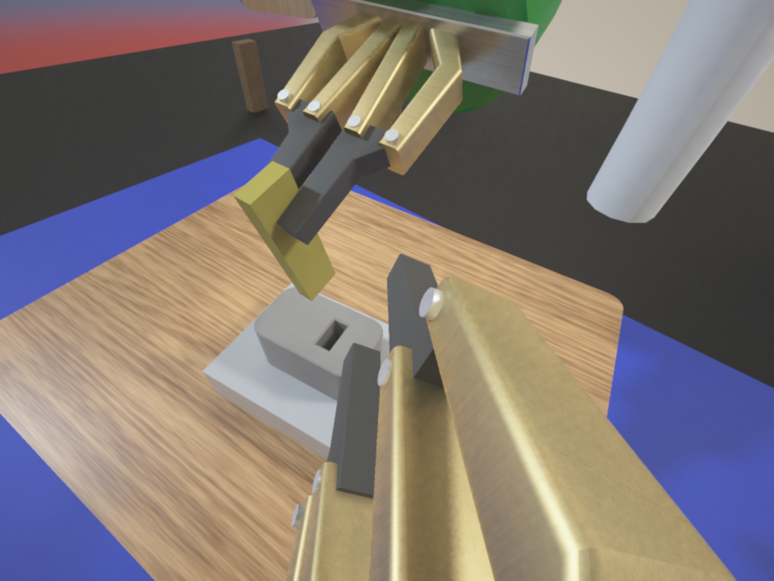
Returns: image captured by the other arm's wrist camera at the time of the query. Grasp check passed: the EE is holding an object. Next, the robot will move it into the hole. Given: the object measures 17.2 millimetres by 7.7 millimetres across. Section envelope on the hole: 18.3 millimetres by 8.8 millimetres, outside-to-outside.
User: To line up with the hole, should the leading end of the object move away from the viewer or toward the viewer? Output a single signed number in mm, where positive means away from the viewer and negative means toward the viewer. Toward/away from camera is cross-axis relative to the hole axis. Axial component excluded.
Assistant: -3.0
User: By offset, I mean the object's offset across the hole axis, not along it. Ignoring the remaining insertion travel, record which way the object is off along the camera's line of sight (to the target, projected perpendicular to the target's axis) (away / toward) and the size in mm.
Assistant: Away, 3.0 mm
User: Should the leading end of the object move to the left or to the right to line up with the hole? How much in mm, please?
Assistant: 3.8 mm right
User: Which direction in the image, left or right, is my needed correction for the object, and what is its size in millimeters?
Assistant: Right, 3.8 mm
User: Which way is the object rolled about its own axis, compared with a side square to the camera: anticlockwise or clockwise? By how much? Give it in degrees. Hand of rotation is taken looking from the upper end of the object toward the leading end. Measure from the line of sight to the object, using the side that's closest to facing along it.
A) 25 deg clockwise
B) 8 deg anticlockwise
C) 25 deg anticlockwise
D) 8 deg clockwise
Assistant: C
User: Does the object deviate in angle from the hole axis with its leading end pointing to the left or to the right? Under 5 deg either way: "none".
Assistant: right
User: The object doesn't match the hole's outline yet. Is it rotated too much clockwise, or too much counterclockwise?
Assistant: It's rotated too much clockwise.
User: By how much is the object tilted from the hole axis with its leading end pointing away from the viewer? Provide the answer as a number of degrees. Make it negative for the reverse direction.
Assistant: +10
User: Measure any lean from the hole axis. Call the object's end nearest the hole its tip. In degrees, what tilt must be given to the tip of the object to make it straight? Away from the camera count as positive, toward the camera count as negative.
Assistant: -10°
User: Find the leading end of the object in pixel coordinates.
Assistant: (317, 283)
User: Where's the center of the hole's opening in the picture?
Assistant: (332, 334)
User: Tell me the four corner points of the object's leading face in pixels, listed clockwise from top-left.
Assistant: (323, 266), (335, 273), (311, 301), (299, 293)
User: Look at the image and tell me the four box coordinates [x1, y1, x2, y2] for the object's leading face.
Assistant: [299, 266, 335, 301]
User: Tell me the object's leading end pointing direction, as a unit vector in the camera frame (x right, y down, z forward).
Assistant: [0.11, 0.49, 0.86]
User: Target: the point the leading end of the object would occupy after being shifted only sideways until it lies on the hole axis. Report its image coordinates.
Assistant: (326, 287)
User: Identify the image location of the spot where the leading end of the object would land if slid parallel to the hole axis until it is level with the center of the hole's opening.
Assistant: (324, 330)
